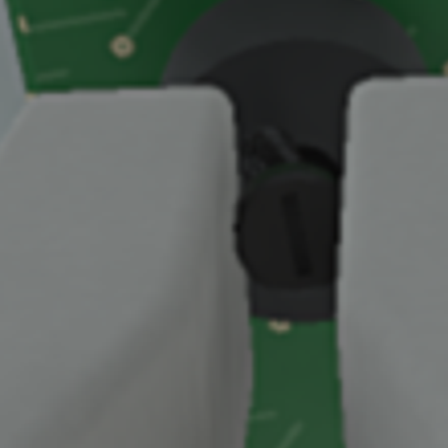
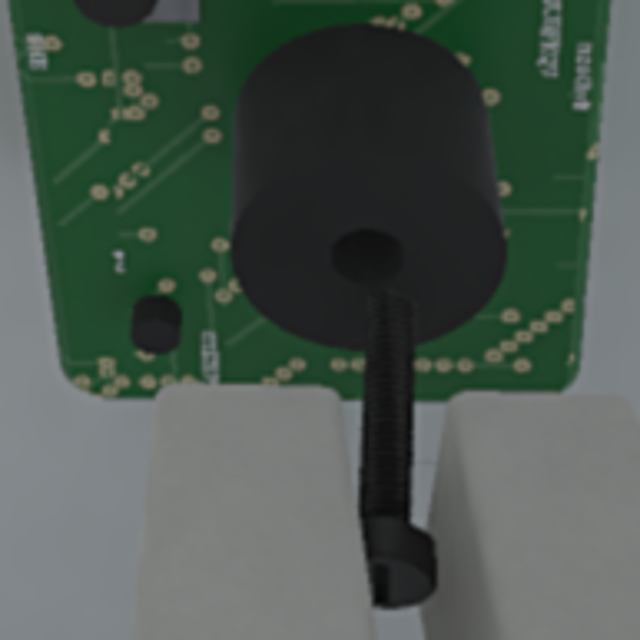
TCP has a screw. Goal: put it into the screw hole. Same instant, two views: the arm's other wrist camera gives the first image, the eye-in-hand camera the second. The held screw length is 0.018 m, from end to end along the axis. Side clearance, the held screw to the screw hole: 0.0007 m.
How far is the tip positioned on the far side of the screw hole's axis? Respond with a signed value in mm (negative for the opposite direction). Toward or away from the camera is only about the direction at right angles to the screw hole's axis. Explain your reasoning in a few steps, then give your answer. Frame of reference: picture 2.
Picture 2: tip at [391, 303], screw hole at [367, 256]
Picture 1: tip at [268, 152], screw hole at [301, 184]
Let g be the gap along the axis, d the offset away from picture 2's camera, and s the offset to the right in picture 2
s ≈ 1.2 mm
In picture 2 it looks 2.7 mm out along the axis: 0.7 g + 0.71 d - 0.01 s = 2.7
In picture 1 it looks -1.8 mm out along the axis: 0.34 g - 0.93 d + 0.14 s = -1.8
Solving: g = 1.3 mm, d = 2.6 mm
=> +2.6
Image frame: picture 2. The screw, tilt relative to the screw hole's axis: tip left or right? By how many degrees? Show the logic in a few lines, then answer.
Tip at [391, 303]
10 mm back along its center line: [386, 449]
If it were straight, that would be at [401, 437]
The difference has a component of 15.4 px left
At about 18.43 px/mm, that's 15.4 / 18.43 = 0.8 mm
Its rear end leans asin(0.8 / 10) = 5° that way, so its tip points right
=> Right, 5°
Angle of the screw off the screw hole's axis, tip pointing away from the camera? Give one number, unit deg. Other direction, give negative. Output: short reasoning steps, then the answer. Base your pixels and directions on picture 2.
If it were straight, the screw would be seen about 46° from end-on
It's seen about 53° from end-on
Its rear end leans 53 - 46 = 7° away from the camera, so its tip points toward the camera
=> -7
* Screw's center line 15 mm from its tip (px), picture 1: [291, 219]
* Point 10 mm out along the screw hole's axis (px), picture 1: [307, 253]
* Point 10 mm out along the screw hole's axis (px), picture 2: [375, 387]
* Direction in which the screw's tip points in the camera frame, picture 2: [0.17, -0.65, 0.74]
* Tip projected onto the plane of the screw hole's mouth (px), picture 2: [390, 287]
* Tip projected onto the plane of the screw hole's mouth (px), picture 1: [268, 144]
